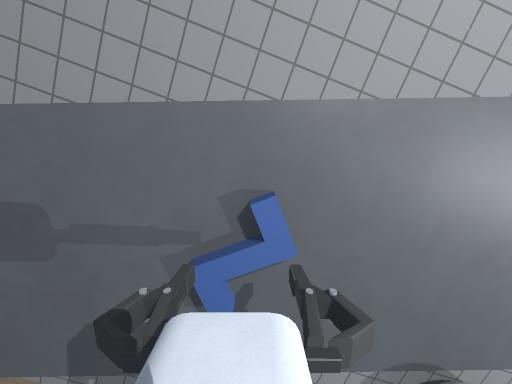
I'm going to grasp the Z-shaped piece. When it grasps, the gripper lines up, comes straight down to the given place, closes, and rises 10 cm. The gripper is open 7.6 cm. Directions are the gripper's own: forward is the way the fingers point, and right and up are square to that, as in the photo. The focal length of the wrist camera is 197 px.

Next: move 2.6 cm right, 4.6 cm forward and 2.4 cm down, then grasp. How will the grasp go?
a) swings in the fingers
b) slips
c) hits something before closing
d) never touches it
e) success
c
